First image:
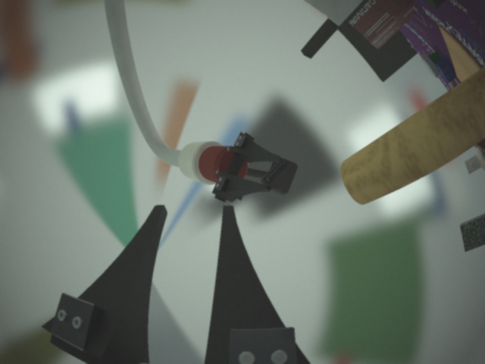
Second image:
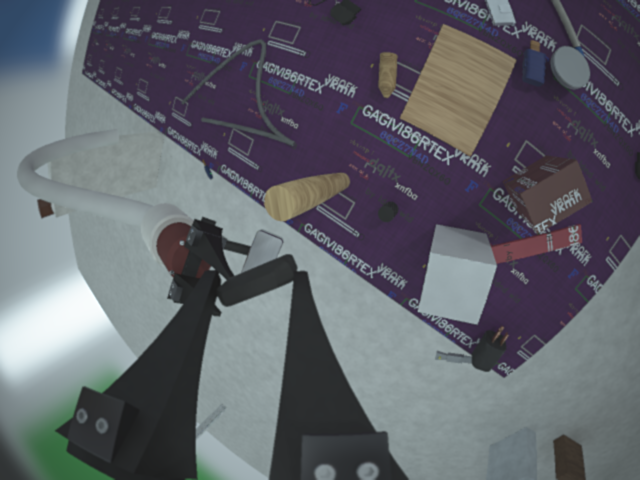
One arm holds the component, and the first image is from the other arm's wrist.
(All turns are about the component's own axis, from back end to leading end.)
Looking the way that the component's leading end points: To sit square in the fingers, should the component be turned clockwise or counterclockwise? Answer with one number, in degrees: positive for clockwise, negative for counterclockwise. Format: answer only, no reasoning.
+22
